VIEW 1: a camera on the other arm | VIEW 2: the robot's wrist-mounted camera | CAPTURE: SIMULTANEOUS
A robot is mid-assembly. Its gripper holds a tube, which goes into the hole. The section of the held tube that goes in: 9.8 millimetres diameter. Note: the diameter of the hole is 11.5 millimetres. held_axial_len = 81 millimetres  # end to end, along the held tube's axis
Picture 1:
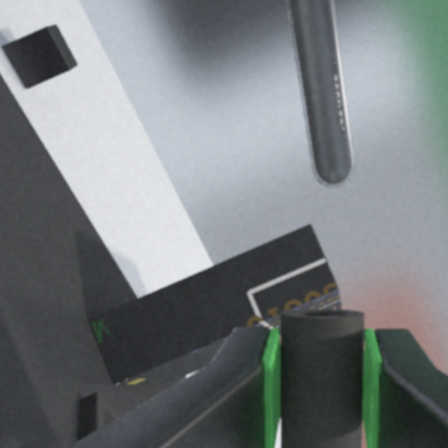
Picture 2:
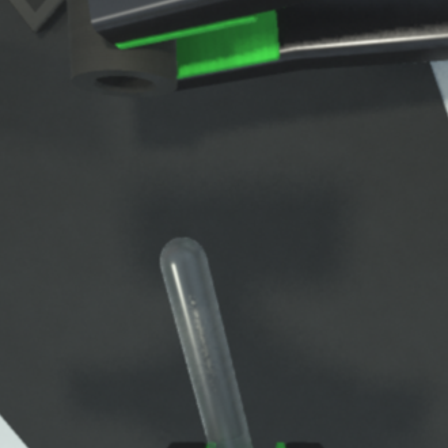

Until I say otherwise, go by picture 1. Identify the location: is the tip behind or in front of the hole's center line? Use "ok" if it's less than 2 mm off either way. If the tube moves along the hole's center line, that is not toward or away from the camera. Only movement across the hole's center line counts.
In front

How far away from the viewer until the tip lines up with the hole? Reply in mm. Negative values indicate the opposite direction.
+11

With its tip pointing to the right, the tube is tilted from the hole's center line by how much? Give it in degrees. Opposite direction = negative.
+9

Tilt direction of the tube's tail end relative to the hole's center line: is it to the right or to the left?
Left

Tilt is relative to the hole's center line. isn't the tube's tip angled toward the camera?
no

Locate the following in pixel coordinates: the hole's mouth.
(322, 313)

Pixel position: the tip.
(336, 187)

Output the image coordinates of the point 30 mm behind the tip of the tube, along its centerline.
(316, 44)

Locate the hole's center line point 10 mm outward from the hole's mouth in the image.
(322, 272)

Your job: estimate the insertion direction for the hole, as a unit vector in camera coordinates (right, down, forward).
[-0.01, 0.99, 0.15]

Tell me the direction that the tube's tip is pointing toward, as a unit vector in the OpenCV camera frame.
[0.15, 0.93, 0.34]

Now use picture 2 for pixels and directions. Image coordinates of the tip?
(177, 238)

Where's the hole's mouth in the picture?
(125, 84)

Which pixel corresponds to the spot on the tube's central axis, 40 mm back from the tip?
(223, 416)

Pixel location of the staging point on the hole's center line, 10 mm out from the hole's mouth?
(127, 138)

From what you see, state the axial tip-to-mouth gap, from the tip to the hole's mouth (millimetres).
30 mm

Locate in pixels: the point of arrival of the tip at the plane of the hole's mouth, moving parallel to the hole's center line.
(174, 78)

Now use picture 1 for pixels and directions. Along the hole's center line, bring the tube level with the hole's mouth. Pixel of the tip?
(334, 318)

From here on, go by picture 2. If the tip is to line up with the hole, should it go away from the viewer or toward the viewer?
Away

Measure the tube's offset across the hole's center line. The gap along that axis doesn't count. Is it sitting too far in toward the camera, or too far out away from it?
Too far in toward the camera
